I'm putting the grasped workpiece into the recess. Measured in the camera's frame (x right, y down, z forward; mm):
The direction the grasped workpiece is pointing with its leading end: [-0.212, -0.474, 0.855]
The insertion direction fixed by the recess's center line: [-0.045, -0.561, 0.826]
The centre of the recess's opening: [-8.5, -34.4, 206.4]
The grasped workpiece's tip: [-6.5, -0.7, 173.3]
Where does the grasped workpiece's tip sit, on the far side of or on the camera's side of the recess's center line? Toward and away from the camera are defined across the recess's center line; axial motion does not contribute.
Far side
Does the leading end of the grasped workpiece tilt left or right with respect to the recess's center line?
Left
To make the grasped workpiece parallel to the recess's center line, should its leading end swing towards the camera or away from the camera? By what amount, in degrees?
5.1° towards
